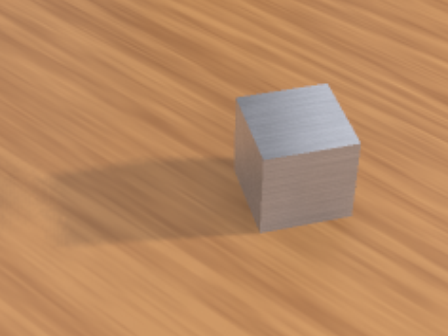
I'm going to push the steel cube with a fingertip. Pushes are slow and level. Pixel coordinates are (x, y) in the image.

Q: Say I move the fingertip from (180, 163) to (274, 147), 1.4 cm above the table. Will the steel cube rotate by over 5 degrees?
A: Yes
